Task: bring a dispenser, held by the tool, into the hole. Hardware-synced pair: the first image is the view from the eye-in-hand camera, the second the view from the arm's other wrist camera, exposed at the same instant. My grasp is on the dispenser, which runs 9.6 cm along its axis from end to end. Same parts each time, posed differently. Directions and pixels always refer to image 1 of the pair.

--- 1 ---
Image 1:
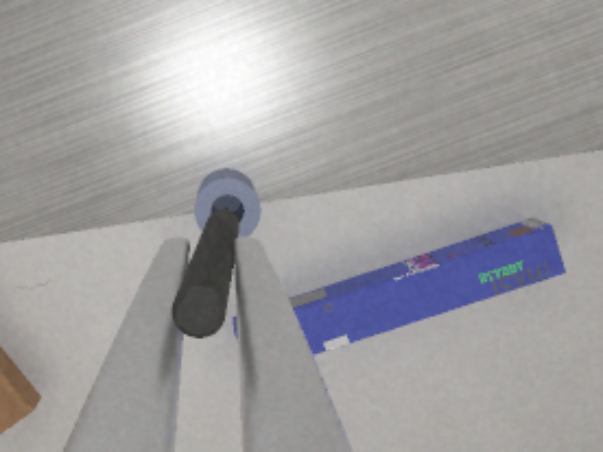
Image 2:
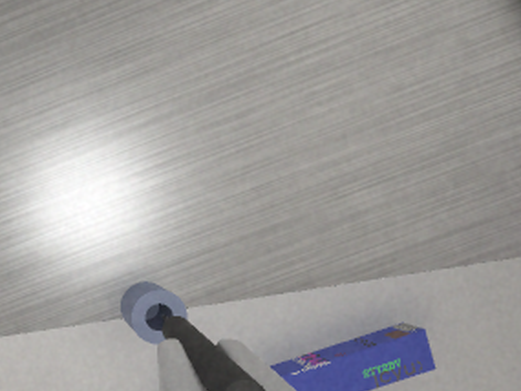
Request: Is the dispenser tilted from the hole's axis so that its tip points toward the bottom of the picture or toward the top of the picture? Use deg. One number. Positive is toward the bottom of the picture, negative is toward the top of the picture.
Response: 0
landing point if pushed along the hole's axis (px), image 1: (227, 205)

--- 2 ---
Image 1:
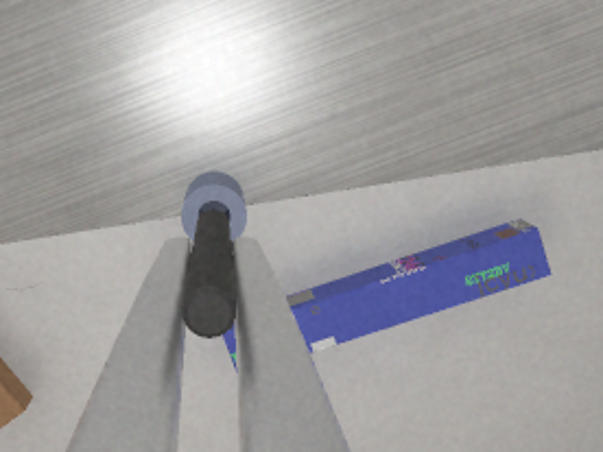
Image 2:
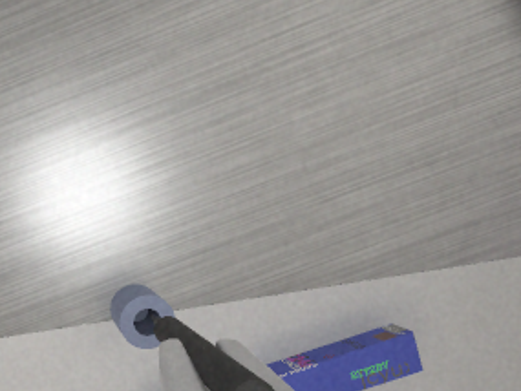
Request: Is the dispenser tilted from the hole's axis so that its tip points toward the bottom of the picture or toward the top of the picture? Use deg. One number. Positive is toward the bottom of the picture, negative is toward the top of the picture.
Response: 2
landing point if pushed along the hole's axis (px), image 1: (213, 205)
